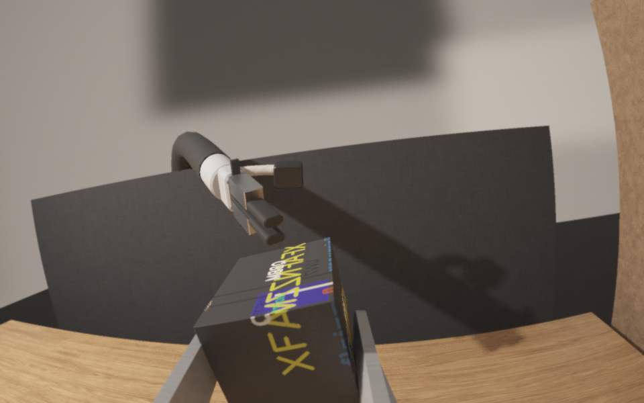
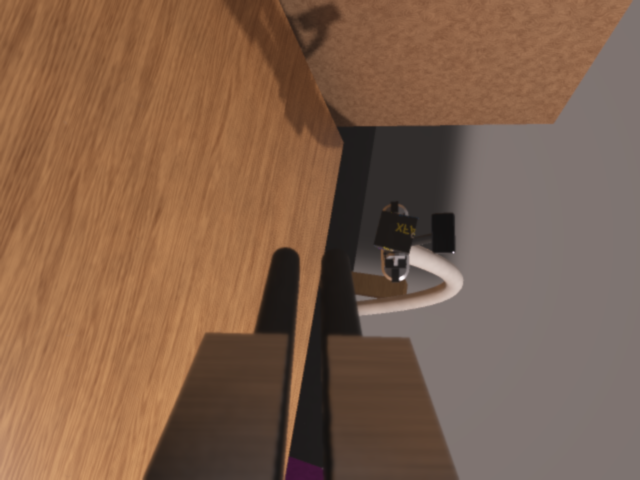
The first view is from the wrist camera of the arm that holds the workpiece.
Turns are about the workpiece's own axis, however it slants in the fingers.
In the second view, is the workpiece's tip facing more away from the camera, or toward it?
Toward

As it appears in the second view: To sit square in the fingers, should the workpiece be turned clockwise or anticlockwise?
Anticlockwise

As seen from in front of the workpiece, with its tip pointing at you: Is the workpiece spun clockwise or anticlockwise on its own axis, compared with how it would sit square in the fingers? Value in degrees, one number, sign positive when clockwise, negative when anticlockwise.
14

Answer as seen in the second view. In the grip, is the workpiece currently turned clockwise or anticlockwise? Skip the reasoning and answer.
Clockwise

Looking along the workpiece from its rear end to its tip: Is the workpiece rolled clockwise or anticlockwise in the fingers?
Anticlockwise
